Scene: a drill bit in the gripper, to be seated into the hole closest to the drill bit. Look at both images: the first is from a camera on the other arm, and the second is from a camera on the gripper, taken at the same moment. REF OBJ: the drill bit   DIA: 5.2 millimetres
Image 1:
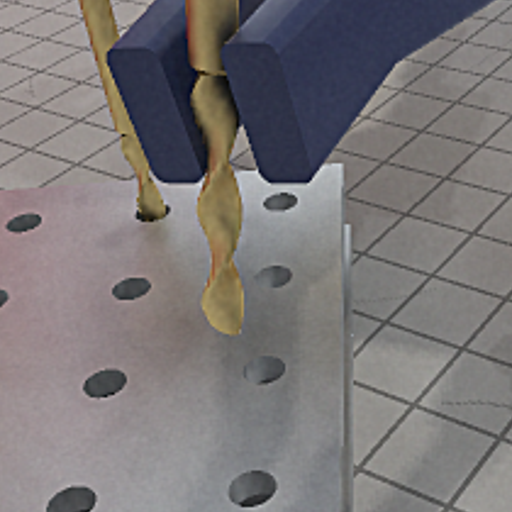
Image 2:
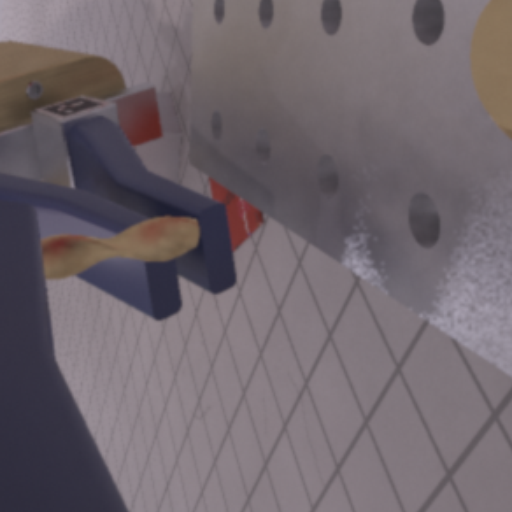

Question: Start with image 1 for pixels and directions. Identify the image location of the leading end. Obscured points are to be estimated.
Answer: (223, 325)
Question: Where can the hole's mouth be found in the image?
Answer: (252, 488)
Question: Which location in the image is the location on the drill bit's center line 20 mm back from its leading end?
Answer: (218, 183)
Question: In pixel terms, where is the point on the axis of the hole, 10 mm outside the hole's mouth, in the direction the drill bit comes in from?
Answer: (239, 439)
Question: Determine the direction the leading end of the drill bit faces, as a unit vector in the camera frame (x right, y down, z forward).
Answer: [-0.10, 0.78, 0.61]
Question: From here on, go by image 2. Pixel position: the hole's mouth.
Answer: (423, 220)
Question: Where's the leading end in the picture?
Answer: (194, 233)
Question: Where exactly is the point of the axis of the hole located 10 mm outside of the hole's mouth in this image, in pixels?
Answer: (348, 220)
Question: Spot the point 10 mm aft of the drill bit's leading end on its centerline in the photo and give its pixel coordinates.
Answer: (116, 246)
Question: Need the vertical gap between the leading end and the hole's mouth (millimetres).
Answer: 30.0
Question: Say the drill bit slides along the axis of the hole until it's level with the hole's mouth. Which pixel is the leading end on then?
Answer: (423, 232)
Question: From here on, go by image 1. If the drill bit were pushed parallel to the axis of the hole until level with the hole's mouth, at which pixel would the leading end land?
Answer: (263, 487)
